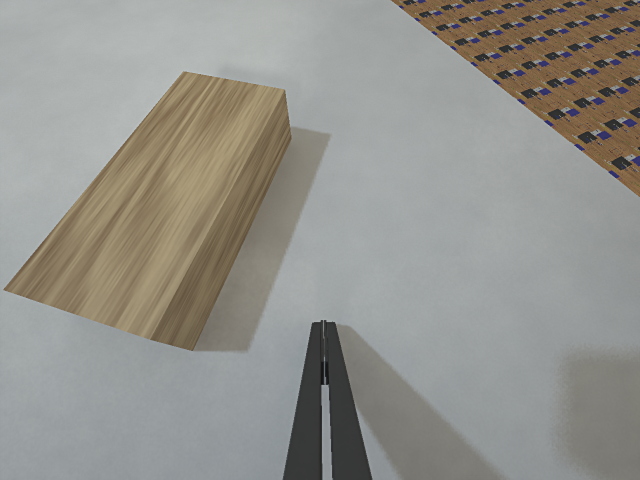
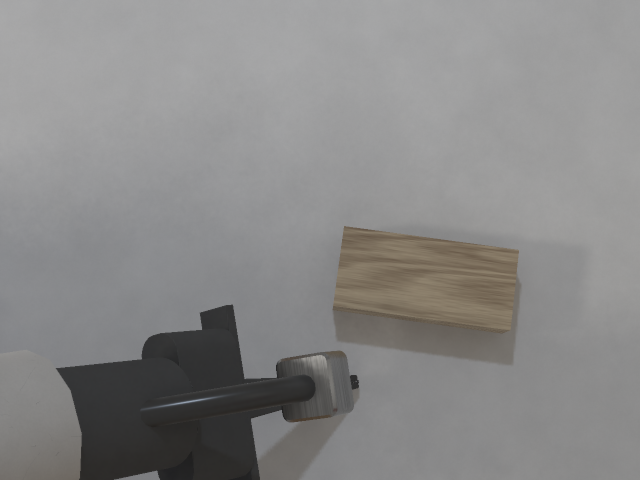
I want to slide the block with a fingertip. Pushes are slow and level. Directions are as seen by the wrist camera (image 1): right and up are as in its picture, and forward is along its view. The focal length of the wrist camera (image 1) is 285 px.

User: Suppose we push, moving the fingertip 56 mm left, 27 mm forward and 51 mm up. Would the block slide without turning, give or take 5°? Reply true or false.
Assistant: true
